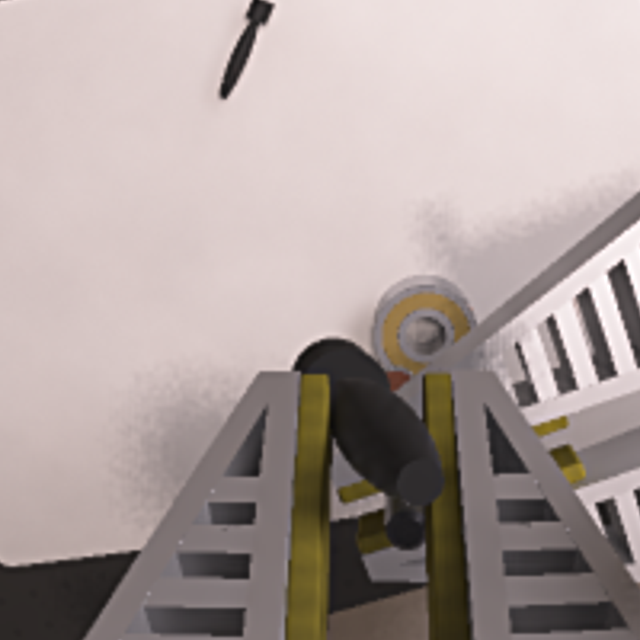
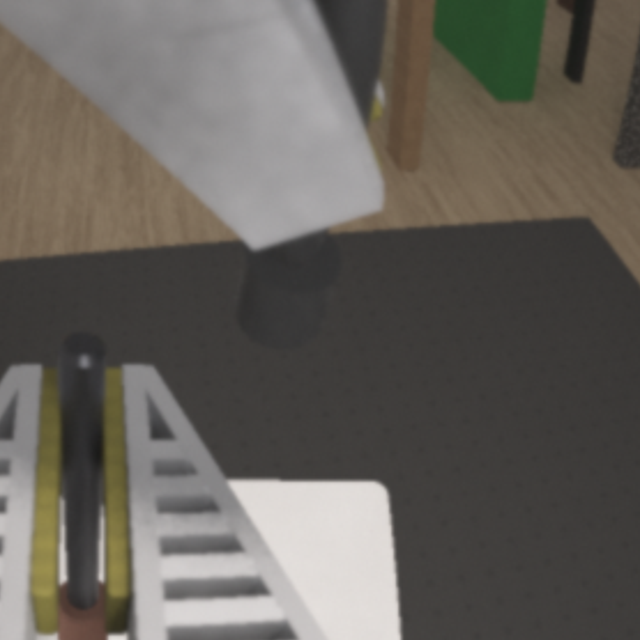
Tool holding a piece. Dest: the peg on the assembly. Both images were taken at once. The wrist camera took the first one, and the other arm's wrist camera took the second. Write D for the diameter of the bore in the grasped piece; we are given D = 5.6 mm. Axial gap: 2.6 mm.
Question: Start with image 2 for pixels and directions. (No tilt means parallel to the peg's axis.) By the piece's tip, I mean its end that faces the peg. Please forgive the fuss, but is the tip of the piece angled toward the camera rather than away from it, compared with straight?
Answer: No
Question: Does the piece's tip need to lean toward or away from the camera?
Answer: It needs to lean toward the camera.
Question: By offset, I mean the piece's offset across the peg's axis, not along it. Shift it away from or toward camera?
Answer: Toward
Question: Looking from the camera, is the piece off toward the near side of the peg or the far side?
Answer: Far side
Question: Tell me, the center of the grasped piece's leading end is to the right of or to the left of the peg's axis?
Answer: right
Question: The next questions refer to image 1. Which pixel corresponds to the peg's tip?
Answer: (407, 532)
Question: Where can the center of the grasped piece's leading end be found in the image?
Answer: (332, 379)
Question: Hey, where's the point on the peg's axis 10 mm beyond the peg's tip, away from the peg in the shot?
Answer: (410, 562)
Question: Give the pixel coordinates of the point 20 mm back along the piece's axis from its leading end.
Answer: (363, 415)
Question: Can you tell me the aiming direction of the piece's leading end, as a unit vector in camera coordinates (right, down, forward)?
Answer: [-0.19, -0.08, 0.98]
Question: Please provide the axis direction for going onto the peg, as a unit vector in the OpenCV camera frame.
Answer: [-0.01, -0.10, 1.00]
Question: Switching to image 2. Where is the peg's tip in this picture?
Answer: (81, 343)
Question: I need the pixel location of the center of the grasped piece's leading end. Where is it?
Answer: (279, 314)
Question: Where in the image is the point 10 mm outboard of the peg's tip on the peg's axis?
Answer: (81, 269)
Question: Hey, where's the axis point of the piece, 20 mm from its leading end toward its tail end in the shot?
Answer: (312, 173)
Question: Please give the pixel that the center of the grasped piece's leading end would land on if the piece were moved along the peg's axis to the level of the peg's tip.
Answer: (274, 332)
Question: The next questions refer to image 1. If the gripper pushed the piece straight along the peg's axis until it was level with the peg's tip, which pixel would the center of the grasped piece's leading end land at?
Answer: (333, 375)
